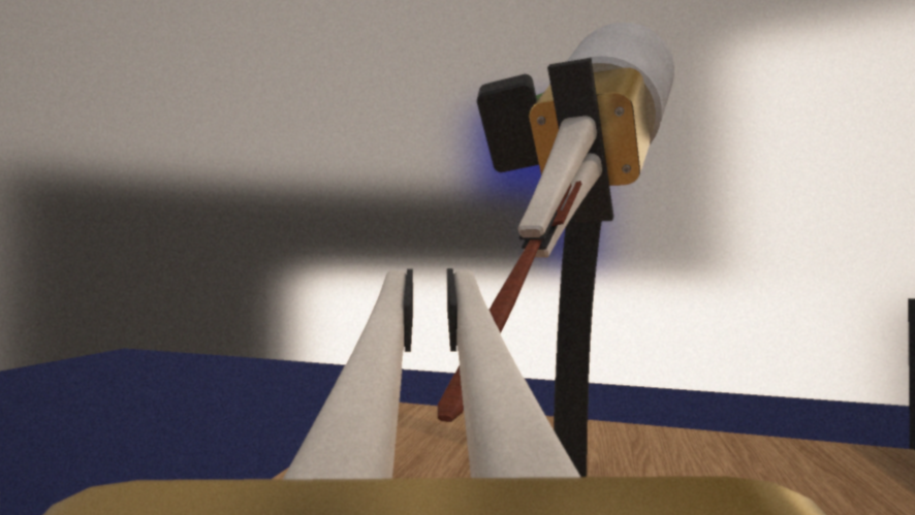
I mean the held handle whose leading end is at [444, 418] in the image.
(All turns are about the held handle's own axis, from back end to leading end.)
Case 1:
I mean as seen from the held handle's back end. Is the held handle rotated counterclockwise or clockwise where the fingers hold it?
Clockwise

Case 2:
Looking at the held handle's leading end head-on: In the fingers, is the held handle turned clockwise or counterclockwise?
Counterclockwise
